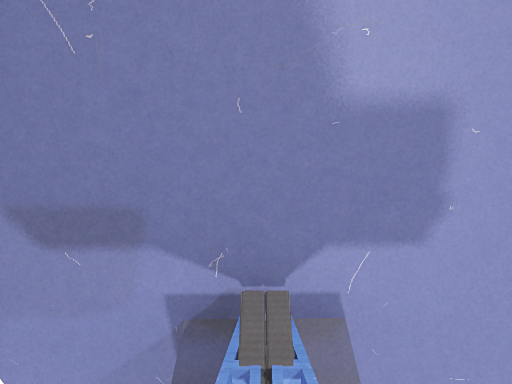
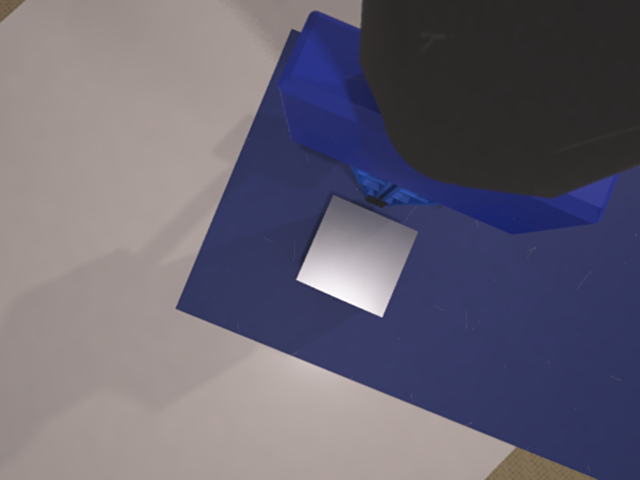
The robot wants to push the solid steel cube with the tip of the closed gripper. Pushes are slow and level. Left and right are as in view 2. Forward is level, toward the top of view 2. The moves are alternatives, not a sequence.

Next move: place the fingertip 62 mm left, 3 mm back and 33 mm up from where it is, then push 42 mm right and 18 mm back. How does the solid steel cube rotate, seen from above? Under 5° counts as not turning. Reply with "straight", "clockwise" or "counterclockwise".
clockwise

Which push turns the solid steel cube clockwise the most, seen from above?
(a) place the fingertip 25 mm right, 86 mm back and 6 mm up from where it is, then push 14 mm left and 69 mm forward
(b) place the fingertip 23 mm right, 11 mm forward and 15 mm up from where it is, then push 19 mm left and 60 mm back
(b)

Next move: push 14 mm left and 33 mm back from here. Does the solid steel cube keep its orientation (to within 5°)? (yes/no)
yes

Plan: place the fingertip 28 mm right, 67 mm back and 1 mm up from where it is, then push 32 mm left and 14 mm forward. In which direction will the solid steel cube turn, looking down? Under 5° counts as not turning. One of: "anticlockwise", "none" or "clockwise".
none

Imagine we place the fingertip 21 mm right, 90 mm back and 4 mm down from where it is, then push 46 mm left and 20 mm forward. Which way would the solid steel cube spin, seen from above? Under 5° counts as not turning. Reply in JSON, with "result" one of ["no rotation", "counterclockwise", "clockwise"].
{"result": "clockwise"}

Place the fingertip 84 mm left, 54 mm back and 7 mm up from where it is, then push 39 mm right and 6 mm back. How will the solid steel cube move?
It slides, and turns counterclockwise by about 25° (seen from above).

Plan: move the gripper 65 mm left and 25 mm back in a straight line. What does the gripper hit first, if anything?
The solid steel cube

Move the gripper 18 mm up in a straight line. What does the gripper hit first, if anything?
Nothing

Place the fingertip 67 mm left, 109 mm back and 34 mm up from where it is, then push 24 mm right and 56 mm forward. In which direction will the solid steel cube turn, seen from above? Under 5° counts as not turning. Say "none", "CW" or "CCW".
CW

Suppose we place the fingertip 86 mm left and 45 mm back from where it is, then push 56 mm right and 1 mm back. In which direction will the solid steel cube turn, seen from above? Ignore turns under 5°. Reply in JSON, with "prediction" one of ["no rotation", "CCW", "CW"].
{"prediction": "no rotation"}

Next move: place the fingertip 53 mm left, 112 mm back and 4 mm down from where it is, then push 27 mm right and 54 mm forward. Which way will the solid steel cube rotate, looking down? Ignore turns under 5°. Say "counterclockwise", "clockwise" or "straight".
straight

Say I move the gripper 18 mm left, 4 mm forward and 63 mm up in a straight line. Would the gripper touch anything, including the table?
No

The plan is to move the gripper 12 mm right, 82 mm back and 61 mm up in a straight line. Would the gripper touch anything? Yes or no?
Yes

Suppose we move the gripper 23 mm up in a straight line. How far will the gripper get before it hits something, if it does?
All the way

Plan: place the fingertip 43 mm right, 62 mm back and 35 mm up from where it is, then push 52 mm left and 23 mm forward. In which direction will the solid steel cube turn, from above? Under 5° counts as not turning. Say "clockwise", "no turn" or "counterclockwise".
counterclockwise

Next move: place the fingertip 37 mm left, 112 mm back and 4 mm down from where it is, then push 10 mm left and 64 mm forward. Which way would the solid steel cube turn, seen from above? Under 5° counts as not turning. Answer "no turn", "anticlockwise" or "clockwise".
clockwise
